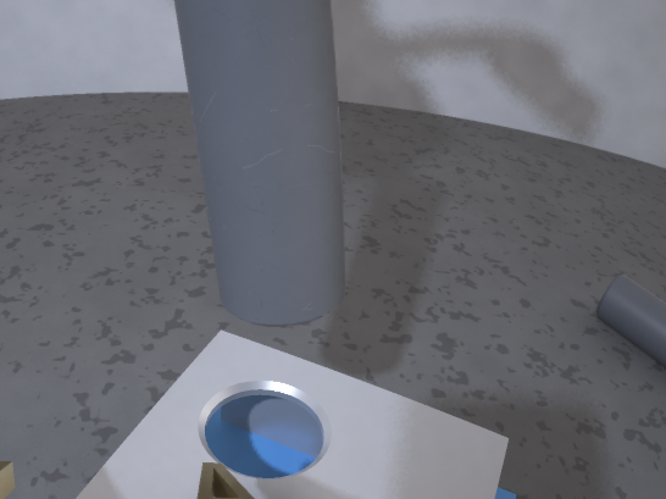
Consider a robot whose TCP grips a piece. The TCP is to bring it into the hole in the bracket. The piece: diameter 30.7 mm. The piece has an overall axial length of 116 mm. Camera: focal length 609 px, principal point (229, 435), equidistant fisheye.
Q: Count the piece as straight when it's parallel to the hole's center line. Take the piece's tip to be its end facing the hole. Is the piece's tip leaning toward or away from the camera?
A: It's leaning toward the camera.

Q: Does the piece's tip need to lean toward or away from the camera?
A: It needs to lean away from the camera.

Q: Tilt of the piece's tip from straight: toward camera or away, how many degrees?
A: Toward, 4°

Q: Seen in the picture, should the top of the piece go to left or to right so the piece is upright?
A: right

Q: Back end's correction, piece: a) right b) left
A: a

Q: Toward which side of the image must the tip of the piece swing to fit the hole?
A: Left

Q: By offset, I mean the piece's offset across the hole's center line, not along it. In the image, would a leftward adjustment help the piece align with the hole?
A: Yes

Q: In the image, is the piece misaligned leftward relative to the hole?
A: No
